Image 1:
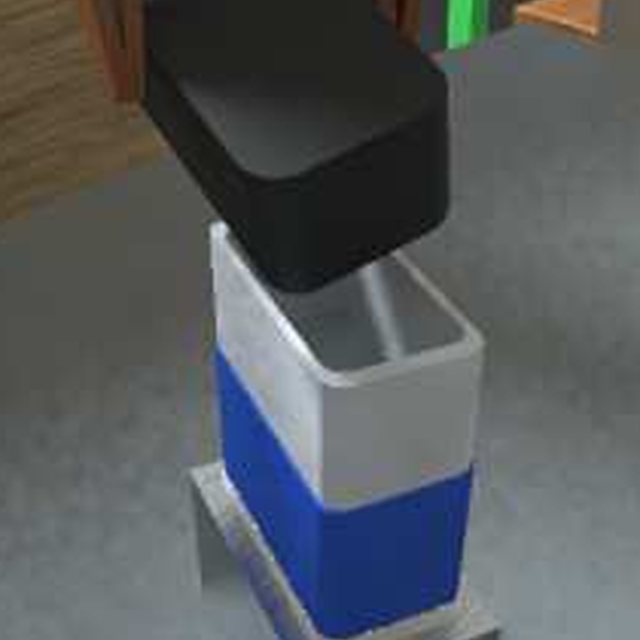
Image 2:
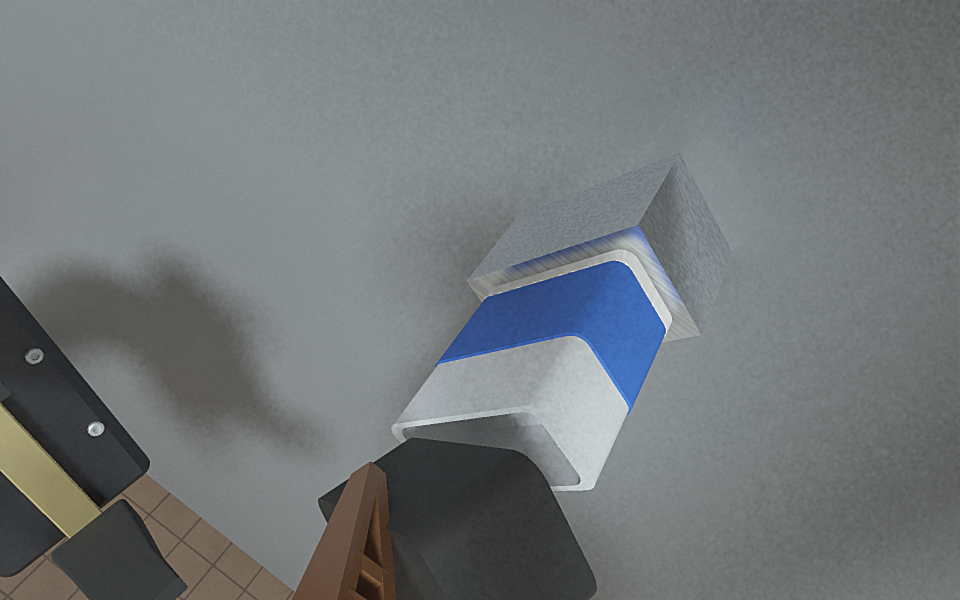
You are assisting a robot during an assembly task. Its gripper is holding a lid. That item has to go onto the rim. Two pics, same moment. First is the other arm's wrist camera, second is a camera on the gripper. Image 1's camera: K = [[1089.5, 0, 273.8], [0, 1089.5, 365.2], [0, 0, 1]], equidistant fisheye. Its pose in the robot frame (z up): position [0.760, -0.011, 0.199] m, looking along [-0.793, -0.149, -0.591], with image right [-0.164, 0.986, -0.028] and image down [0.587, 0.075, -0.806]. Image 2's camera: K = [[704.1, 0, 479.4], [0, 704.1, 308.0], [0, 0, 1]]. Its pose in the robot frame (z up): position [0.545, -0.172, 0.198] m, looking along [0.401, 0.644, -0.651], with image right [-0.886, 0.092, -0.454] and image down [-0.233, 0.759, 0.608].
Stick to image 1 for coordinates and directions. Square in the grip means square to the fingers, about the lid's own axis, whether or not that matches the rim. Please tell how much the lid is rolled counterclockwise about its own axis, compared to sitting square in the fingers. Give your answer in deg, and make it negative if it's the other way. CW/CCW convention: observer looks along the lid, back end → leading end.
11
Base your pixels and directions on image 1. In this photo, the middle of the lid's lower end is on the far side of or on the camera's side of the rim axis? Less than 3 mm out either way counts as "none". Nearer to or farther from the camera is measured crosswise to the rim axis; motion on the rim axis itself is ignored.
Far side
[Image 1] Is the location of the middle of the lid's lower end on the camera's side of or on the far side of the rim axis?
Far side
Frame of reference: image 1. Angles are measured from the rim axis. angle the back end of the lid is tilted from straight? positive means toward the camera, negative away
+22°
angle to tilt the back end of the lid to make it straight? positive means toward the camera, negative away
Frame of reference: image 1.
-22°
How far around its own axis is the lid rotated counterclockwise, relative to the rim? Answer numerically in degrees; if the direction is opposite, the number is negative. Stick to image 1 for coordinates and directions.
5
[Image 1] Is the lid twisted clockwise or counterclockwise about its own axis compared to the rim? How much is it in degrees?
5° counterclockwise
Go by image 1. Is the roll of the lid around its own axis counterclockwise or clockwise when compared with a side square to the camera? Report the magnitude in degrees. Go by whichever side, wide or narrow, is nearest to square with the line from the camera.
22° counterclockwise
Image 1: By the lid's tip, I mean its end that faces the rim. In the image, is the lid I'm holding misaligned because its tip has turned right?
Yes
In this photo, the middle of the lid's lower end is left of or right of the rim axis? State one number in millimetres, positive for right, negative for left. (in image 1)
-9
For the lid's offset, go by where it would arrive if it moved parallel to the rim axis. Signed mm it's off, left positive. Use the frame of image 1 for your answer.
9 mm
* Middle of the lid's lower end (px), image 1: (283, 144)
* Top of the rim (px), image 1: (336, 279)
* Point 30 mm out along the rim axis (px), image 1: (336, 112)
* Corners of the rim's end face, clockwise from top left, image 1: (203, 224), (341, 194), (494, 347), (329, 393)
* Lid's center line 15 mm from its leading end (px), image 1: (271, 79)
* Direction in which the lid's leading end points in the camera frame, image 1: [0.13, 0.53, 0.84]
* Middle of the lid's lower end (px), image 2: (490, 505)
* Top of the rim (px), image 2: (485, 454)
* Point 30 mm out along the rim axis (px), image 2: (425, 554)
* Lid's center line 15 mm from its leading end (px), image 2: (436, 547)
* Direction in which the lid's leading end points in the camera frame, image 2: [0.76, -0.44, 0.48]
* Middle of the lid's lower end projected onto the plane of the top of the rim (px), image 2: (525, 443)
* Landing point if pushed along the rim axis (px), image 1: (285, 241)
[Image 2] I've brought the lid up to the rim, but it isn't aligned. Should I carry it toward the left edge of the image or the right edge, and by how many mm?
The left edge, 7 mm
